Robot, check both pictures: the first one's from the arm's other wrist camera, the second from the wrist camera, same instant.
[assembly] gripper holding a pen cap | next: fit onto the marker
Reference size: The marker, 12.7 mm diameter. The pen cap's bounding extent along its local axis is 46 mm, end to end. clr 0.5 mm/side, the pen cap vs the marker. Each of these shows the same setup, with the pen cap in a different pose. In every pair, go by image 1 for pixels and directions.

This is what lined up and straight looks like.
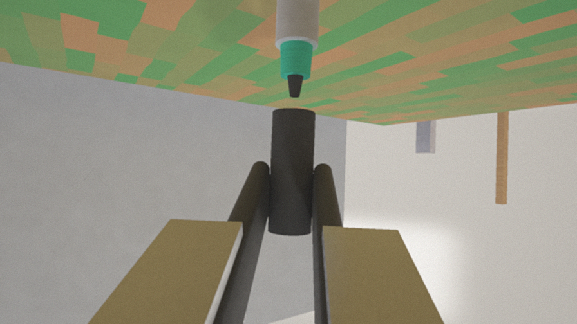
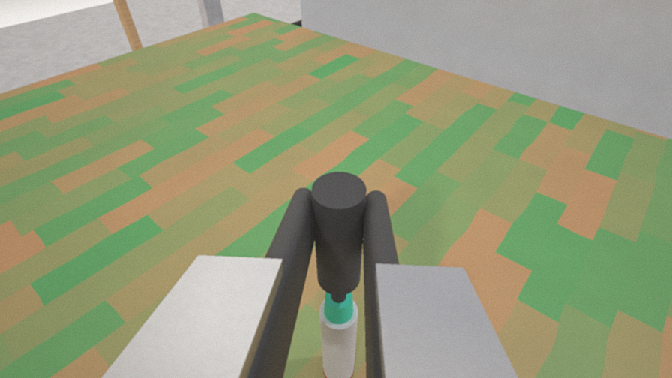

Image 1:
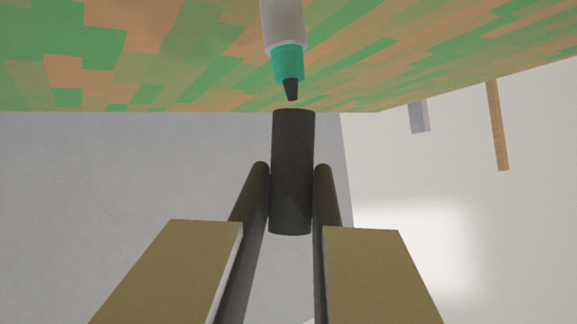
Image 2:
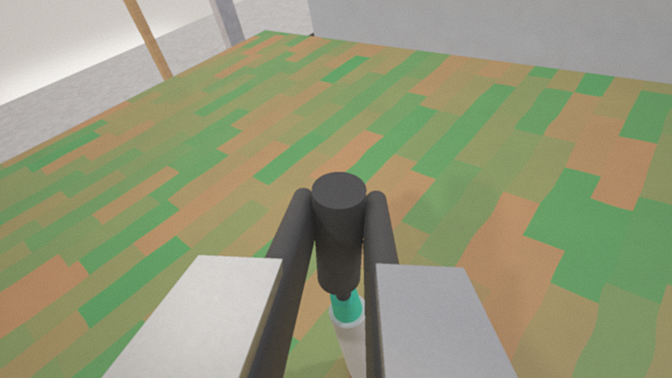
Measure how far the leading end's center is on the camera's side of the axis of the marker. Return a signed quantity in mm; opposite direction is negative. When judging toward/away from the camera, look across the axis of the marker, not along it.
0.0
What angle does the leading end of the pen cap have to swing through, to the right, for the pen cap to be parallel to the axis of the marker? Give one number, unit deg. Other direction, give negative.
-9.3
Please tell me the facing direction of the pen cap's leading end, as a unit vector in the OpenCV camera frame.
[0.04, -1.00, 0.03]

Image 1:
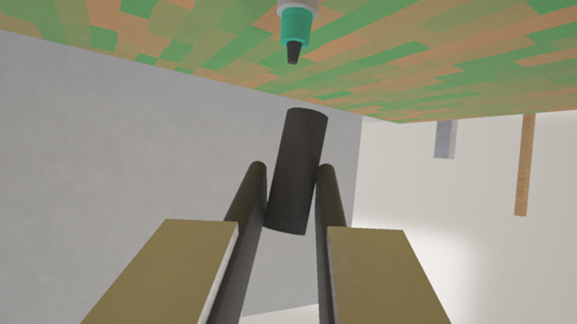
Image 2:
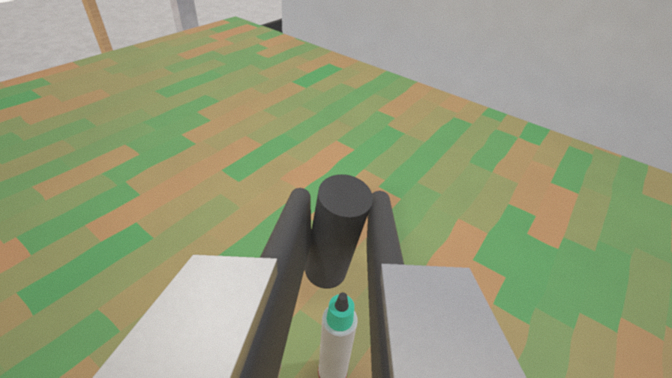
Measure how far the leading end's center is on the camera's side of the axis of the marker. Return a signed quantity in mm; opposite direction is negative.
1.7
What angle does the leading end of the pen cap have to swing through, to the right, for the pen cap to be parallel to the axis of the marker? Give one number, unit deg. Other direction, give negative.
-5.8
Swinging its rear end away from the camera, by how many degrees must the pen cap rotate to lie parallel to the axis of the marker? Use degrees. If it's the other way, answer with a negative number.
5.8
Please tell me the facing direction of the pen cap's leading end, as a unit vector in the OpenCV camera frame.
[0.20, -0.97, 0.11]

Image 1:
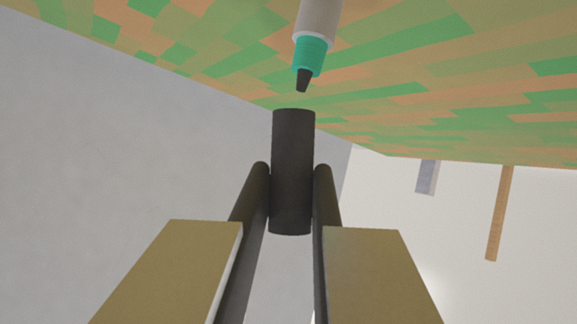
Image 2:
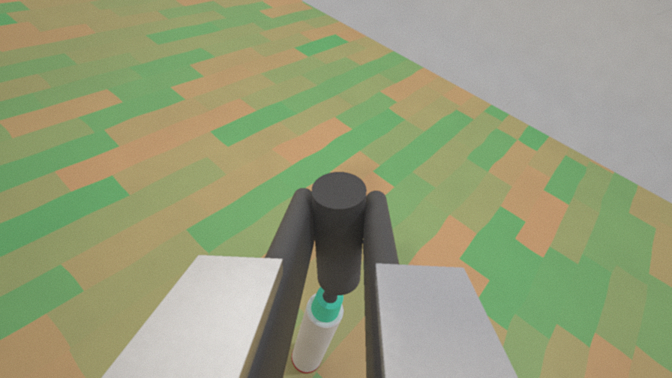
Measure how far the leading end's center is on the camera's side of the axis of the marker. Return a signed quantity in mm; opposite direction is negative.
0.1
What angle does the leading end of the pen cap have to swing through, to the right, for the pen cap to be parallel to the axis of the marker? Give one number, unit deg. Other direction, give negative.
11.7
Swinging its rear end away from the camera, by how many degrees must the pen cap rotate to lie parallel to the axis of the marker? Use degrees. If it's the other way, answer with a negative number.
-2.4
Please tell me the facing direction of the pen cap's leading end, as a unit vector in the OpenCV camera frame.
[0.04, -1.00, 0.03]

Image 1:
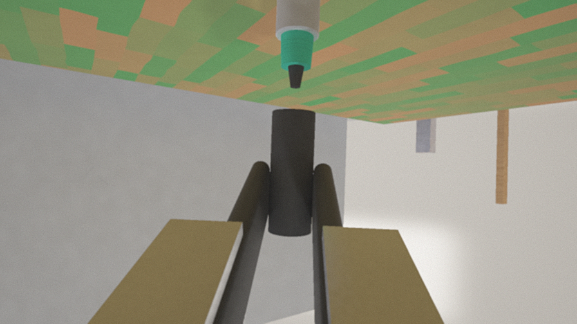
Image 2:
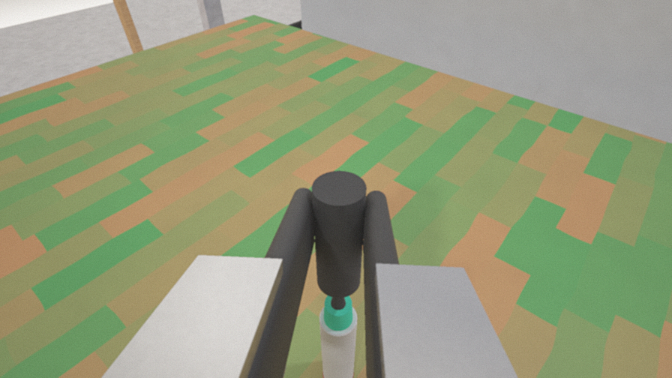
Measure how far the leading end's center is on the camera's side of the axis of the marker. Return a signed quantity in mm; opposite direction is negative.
0.1
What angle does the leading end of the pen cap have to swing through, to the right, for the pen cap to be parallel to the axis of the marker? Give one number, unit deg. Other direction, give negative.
0.1
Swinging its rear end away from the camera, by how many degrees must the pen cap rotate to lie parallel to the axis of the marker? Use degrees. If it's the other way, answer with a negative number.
-2.8
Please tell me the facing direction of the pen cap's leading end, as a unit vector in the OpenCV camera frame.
[0.04, -1.00, -0.02]
